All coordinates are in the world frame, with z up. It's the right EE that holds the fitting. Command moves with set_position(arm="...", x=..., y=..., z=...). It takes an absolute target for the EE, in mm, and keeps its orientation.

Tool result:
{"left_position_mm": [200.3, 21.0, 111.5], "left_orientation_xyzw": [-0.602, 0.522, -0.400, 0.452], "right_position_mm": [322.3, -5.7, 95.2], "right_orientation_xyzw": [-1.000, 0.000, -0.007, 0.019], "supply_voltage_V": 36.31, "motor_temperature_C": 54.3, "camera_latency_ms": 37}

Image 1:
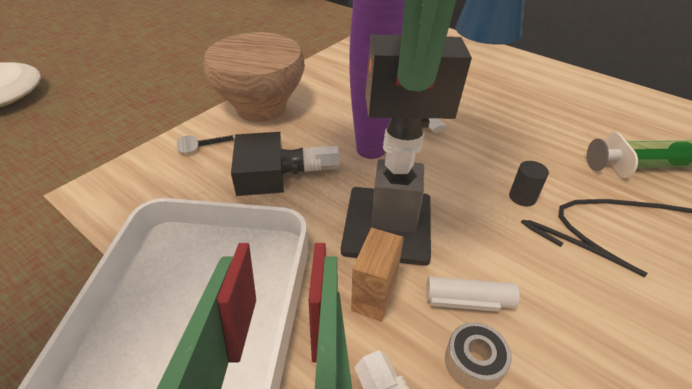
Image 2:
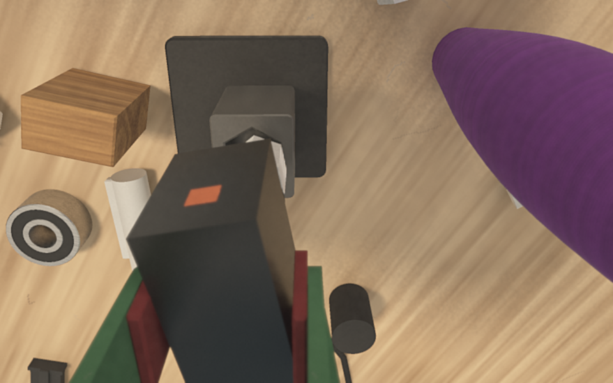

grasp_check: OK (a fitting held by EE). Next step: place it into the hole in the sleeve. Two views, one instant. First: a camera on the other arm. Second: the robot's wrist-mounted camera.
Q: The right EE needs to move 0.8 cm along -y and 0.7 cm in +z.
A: set_position(arm="right", x=322.3, y=-13.7, z=102.2)

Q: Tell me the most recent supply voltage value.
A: 36.31 V
